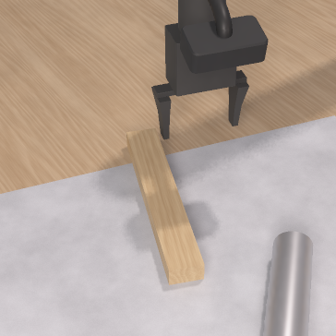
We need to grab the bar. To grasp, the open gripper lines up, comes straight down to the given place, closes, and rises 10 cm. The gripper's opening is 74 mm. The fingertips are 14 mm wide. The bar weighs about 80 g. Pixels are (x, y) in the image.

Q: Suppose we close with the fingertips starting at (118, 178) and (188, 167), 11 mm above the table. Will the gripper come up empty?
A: No
